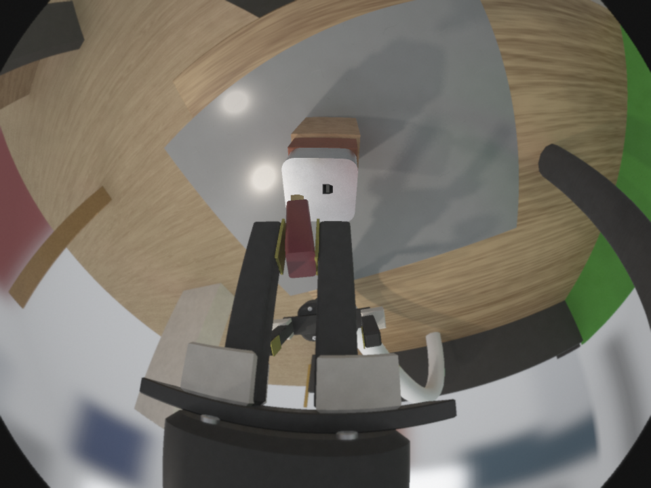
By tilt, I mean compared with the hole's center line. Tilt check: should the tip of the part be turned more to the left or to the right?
right
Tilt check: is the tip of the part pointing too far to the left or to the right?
left
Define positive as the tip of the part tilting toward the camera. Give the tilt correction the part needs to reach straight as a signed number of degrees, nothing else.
5
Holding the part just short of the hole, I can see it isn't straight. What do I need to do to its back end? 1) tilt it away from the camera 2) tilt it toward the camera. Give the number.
1
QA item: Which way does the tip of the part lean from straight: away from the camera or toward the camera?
The tip leans 5° away from the camera.
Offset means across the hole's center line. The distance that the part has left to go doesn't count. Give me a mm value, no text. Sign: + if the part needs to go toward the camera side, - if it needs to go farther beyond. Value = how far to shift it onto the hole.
-7.9
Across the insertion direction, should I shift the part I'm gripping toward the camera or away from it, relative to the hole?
I should shift it away from the camera.
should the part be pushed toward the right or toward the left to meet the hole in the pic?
toward the right
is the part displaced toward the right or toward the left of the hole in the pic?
toward the left
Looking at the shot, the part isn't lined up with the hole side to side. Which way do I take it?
Right
